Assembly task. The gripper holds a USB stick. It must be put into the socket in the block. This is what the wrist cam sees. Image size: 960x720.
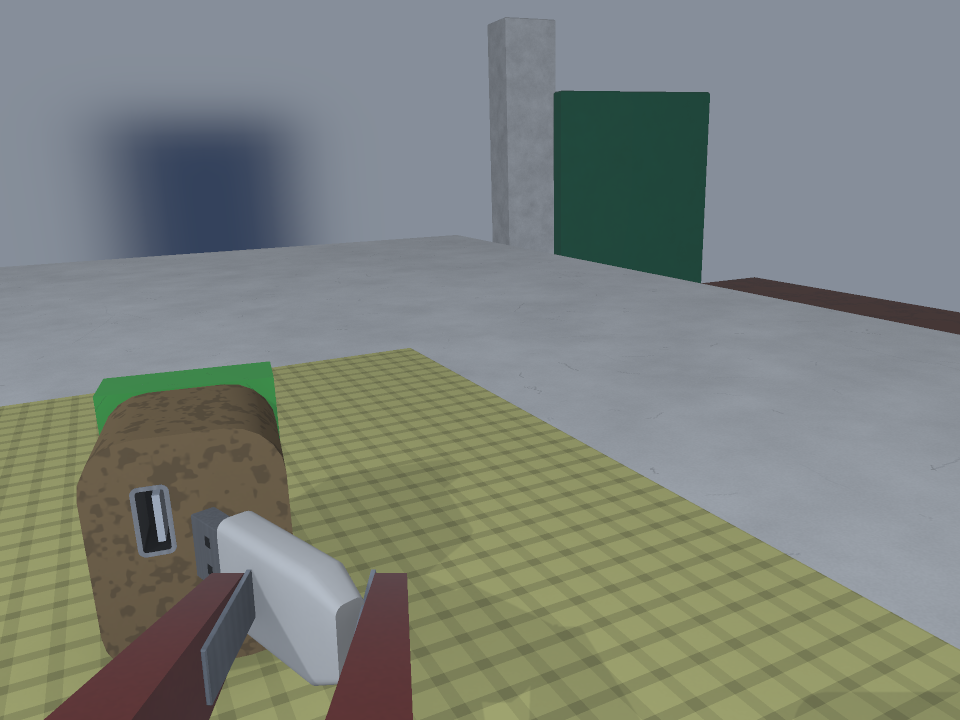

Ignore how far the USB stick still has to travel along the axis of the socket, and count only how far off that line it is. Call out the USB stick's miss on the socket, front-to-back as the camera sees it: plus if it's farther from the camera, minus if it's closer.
-2 mm

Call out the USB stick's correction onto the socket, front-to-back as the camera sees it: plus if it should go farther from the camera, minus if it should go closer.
+2 mm

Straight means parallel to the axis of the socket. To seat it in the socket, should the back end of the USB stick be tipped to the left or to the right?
left

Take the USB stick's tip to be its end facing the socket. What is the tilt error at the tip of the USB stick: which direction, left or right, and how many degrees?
Left, 27°

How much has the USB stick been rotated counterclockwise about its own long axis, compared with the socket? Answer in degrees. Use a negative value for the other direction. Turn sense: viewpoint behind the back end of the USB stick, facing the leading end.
-2

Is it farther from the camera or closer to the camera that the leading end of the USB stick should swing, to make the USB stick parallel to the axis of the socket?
Closer

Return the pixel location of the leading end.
(205, 541)

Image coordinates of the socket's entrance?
(153, 521)

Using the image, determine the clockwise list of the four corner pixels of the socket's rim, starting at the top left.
(133, 492), (163, 488), (172, 548), (143, 553)

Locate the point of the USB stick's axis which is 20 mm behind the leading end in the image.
(264, 581)

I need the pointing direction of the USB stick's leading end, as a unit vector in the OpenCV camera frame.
[-0.72, -0.16, 0.67]

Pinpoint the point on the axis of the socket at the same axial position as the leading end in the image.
(147, 550)

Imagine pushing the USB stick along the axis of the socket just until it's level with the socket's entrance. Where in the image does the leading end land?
(207, 513)
